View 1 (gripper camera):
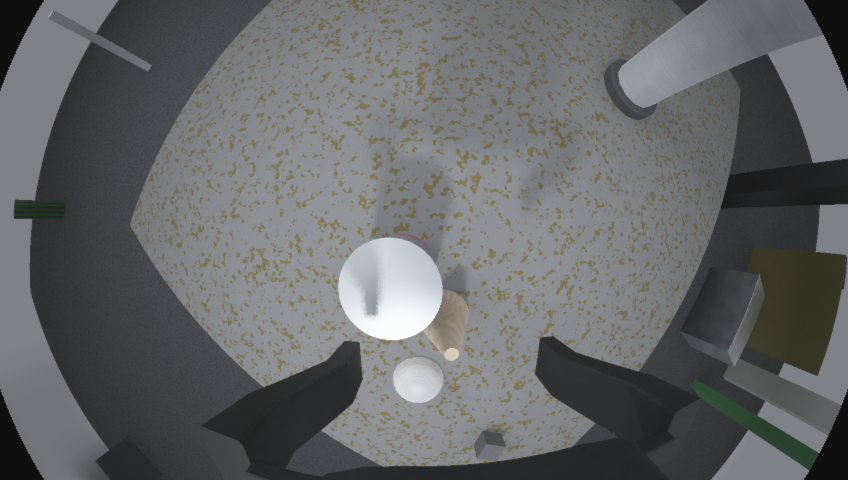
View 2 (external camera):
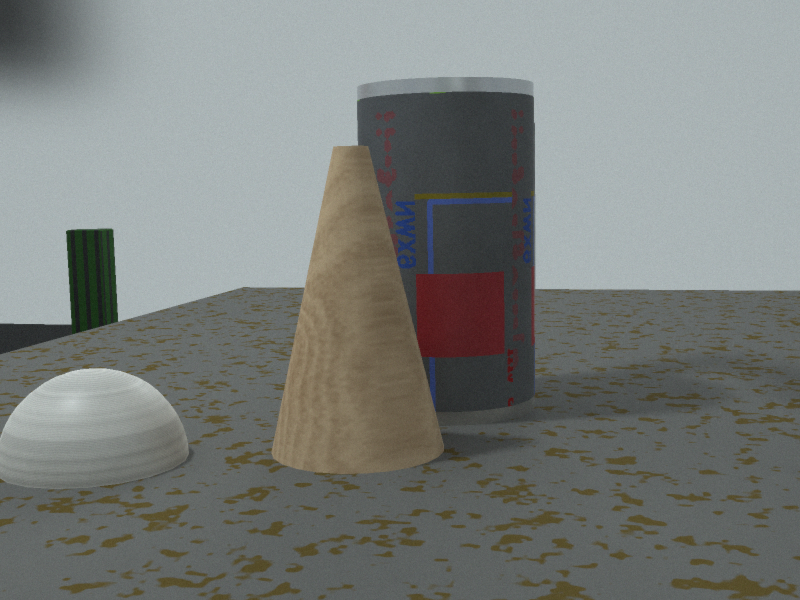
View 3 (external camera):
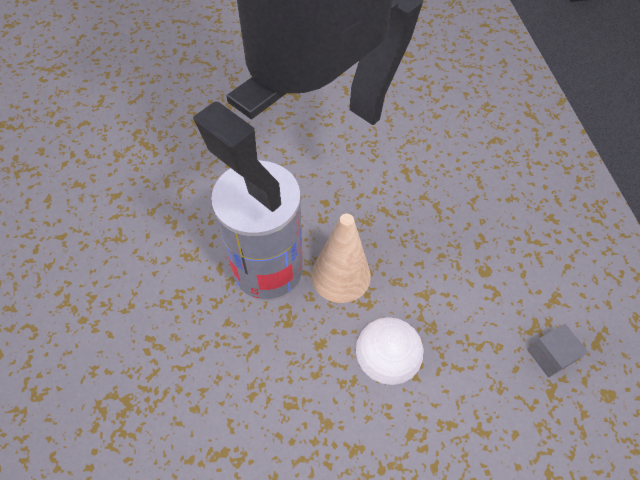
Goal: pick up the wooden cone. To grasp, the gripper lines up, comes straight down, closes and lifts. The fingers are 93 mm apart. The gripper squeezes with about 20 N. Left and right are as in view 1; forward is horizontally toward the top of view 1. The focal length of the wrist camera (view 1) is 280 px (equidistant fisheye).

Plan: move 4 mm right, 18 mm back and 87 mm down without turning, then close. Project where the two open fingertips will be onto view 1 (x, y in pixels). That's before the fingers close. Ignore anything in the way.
[389, 333] and [500, 331]

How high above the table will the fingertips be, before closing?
75 mm

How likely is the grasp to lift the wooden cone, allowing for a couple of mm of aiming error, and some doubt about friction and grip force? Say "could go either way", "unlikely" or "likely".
likely

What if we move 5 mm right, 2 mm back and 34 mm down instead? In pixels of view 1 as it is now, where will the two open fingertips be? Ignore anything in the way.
[380, 341] and [525, 337]

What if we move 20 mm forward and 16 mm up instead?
[350, 338] and [554, 333]

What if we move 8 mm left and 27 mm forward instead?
[343, 312] and [529, 311]

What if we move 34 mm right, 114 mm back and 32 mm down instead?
[426, 464] and [539, 452]
